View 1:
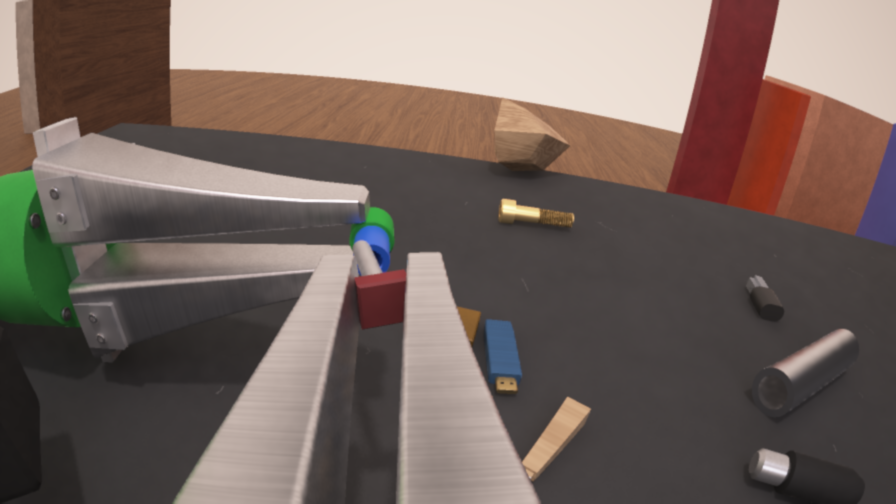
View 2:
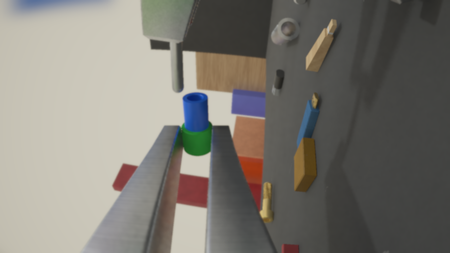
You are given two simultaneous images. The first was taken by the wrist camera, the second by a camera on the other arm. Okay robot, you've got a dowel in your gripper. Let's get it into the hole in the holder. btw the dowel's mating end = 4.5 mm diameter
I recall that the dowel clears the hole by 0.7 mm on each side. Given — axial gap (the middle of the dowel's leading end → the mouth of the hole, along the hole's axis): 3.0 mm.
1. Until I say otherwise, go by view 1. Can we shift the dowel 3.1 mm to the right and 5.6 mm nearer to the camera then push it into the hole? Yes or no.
No. That move goes the wrong way. Tilt the dowel's back end 12° to the left, pivoting on its tip. Shift the dowel 3.1 mm to the right and 5.6 mm further from the camera. Then guide it straight in.

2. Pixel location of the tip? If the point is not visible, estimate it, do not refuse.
(360, 246)

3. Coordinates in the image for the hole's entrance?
(371, 261)

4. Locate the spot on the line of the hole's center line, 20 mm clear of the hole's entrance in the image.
(369, 300)

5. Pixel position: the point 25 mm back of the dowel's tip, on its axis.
(380, 293)

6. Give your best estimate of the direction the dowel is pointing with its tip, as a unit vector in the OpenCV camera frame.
[-0.31, -0.40, 0.86]

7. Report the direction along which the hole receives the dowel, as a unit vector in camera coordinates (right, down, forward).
[-0.11, -0.42, 0.90]

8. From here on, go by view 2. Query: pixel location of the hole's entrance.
(195, 97)

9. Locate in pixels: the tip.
(178, 92)

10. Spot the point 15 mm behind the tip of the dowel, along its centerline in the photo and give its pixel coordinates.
(176, 52)

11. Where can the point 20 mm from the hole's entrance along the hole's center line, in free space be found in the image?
(192, 46)

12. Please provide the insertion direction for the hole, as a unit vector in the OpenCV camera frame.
[0.00, 0.85, 0.53]

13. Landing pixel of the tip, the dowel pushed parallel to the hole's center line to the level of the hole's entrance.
(178, 100)

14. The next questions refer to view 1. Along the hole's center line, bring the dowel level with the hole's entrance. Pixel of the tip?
(360, 241)
